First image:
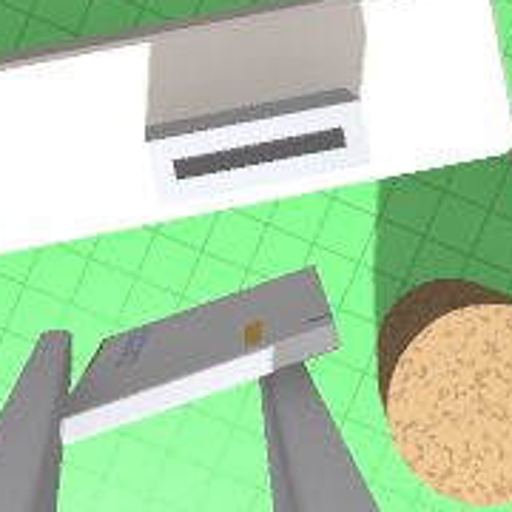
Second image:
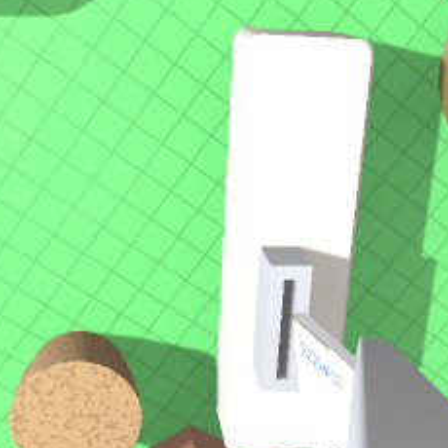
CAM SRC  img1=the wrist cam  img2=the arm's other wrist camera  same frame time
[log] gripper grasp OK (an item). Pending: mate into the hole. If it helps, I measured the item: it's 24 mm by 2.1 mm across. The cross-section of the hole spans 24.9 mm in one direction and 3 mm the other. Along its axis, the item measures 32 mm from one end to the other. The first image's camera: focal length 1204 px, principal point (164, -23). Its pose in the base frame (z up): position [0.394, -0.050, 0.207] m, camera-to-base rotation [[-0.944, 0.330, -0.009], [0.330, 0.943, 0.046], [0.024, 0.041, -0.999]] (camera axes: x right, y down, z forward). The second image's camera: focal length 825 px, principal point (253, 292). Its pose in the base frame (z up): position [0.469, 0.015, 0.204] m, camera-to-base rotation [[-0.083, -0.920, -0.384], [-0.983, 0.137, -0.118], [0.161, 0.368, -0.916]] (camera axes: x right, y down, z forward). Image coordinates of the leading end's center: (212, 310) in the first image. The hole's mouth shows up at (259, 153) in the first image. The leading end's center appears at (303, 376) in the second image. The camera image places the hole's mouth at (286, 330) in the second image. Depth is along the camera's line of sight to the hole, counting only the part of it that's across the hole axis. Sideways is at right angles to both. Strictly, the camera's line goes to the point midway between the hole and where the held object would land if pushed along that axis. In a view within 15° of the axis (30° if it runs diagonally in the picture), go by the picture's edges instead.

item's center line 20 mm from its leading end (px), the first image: (204, 351)
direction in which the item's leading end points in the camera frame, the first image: [0.08, 0.09, 0.99]
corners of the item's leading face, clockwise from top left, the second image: (291, 314), (303, 311), (314, 435), (304, 438)
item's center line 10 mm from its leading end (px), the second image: (326, 400)
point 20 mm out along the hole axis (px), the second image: (305, 370)
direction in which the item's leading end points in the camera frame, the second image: [-0.31, -0.29, 0.91]
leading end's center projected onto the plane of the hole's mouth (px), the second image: (260, 285)
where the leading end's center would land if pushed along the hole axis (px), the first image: (193, 213)
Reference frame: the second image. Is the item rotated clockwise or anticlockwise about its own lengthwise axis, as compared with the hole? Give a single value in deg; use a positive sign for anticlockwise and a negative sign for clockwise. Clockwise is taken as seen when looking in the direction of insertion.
+9
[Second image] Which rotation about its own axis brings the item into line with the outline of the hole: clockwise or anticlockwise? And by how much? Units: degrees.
9 degrees clockwise
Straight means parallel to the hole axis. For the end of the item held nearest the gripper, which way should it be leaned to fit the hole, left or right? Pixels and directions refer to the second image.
left
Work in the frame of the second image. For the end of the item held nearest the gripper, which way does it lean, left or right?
right
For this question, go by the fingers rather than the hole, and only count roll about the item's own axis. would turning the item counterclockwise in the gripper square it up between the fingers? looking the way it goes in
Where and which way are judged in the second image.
no
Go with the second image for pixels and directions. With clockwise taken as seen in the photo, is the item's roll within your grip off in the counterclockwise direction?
Yes
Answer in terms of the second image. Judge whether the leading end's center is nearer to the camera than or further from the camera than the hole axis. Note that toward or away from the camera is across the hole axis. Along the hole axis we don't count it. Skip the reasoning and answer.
nearer
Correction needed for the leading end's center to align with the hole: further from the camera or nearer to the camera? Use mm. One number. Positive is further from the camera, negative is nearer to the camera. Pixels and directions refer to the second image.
+12.8
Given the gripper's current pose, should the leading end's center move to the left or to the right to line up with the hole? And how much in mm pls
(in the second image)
0.8 mm right
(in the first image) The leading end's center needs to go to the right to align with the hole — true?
yes
